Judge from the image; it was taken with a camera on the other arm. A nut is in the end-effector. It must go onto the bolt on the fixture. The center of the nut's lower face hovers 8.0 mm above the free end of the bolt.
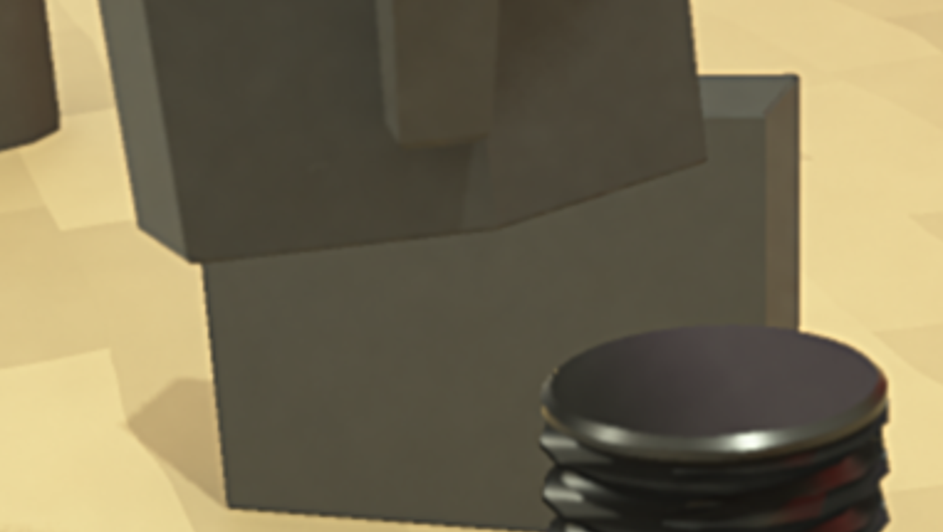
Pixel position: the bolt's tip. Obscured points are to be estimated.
(711, 378)
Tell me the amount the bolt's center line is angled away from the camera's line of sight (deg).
70
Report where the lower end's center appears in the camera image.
(410, 199)
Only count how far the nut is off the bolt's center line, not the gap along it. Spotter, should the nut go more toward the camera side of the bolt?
Yes
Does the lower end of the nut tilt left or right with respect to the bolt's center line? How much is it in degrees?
5° right
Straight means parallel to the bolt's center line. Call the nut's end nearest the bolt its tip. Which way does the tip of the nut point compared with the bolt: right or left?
Right
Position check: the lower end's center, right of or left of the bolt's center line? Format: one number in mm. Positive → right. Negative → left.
-20.7
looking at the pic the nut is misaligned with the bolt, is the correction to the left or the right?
to the right
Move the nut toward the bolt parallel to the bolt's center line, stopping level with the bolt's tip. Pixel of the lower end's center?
(417, 300)
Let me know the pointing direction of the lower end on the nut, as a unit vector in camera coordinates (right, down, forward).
[0.17, 0.94, 0.29]
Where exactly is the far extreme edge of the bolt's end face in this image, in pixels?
(701, 325)
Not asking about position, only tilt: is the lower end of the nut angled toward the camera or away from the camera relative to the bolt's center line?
Toward
